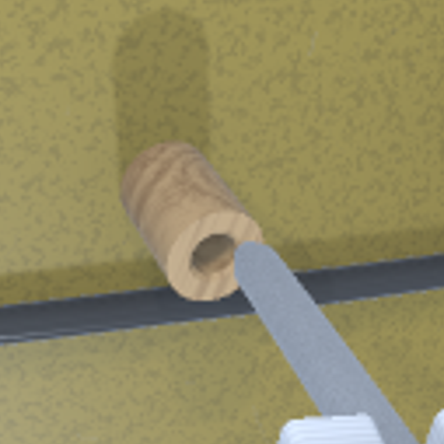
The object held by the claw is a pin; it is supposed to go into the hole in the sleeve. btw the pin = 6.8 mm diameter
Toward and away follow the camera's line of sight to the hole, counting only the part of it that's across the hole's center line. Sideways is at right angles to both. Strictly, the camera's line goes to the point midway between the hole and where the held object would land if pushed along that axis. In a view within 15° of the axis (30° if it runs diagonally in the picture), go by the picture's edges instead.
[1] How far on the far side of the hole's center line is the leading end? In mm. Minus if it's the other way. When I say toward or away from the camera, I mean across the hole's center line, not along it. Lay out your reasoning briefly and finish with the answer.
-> Leading end at [248, 255], hole at [215, 257]
Gap along the axis ≈ 10.0 mm
Pushed straight in, it lands at [222, 219]
Its miss has a component of 26.0 px towards the camera
Scale that way ≈ 5.05 px/mm
Offset = 26.0 / 5.05 = 5.1 mm
=> -5.1

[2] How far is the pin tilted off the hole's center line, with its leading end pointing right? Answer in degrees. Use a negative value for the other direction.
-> 1

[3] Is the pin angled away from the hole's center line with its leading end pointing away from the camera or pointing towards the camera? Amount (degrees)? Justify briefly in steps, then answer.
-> If it were straight, the pin would be seen about 42° from end-on
It's seen about 28° from end-on
Its back end leans 42 - 28 = 14° towards the camera, so its leading end points away from the camera
=> Away, 14°

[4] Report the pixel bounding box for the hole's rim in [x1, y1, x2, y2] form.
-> [193, 236, 237, 277]

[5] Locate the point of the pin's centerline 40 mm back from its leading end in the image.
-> [342, 391]

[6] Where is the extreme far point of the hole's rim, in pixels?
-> [226, 271]

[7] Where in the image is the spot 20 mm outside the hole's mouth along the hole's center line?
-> [268, 334]

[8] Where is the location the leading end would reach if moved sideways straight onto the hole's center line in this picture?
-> [241, 294]
